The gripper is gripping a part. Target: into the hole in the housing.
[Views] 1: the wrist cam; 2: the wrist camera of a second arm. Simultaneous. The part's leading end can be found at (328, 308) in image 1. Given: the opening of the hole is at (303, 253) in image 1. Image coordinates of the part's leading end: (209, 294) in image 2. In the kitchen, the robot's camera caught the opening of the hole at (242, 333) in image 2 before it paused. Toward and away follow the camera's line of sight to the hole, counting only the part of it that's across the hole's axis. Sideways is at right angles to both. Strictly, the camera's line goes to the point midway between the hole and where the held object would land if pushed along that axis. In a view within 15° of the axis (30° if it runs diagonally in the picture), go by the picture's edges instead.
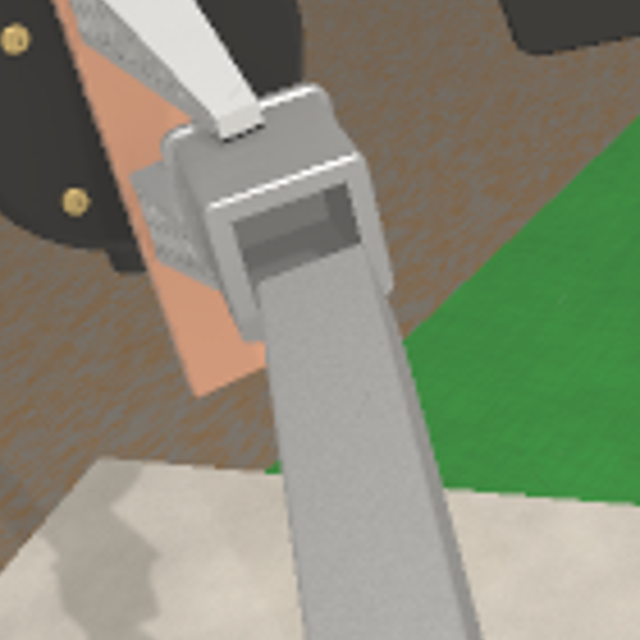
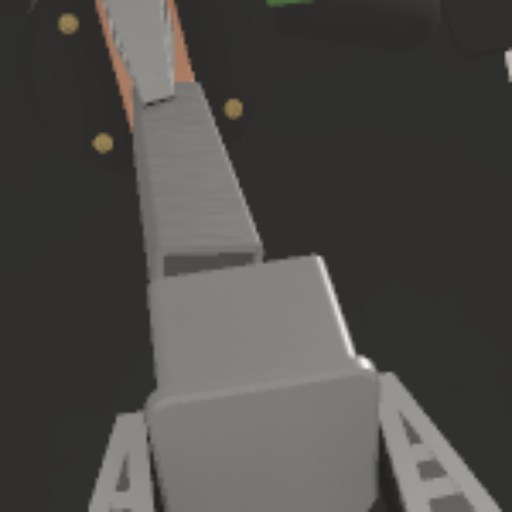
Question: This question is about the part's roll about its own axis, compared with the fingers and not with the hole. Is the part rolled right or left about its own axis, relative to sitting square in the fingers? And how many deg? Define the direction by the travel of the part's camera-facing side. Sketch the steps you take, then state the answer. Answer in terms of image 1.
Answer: Across its tip, its midline runs from (274, 328) to (382, 288)
Square in the fingers, that would run from (271, 317) to (385, 299)
So it's rolled about 14° left
=> 14° left
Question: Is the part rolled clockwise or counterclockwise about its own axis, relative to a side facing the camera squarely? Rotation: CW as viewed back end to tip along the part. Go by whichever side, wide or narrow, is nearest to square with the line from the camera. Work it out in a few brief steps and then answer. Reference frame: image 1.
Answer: Across its tip, its midline runs from (274, 328) to (382, 288)
Square to the camera, that would run from (271, 320) to (384, 296)
So it's rolled about 10° counterclockwise
=> counterclockwise
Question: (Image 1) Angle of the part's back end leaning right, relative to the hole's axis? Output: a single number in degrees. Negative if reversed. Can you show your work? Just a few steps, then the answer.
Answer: Tip at (328, 308)
50 mm back along its center line: (387, 590)
If it were straight, that would be at (470, 559)
The difference has a component of 87.2 px left
At about 9.94 px/mm, that's 87.2 / 9.94 = 8.8 mm
Its back end leans asin(8.8 / 50) = 10° that way, so its tip points right
=> -10
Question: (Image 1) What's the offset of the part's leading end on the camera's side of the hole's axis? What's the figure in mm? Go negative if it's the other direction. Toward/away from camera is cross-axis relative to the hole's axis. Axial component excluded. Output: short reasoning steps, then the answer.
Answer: Image 1: tip at (328, 308), hole at (303, 253)
Image 2: tip at (209, 294), hole at (242, 333)
Let g be the gap along the axis, d the offset away from image 1's camera, and s the offset to the right in image 1
s ≈ -0.8 mm
In image 1 it looks 7.8 mm out along the axis: 0.54 g + 0.84 d = 7.8
In image 2 it looks -3.4 mm across the axis (right is positive): -0.95 d + 0.3 s = -3.4
Solving: g = 9.3 mm, d = 3.3 mm
=> -3.3
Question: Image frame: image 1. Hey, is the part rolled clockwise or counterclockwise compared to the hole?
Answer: counterclockwise
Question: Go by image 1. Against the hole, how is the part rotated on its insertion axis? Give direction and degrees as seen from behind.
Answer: Anticlockwise 8°
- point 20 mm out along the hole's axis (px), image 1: (348, 329)
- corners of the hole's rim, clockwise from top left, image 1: (230, 222), (347, 181), (371, 282), (261, 321)
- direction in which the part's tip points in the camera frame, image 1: [-0.08, -0.63, 0.77]
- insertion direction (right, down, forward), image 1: [-0.25, -0.57, 0.78]
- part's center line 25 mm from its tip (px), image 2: (192, 223)
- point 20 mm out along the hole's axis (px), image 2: (223, 247)
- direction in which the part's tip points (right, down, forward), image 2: [0.04, 0.35, -0.94]
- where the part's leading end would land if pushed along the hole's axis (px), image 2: (217, 337)
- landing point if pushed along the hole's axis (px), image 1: (308, 273)
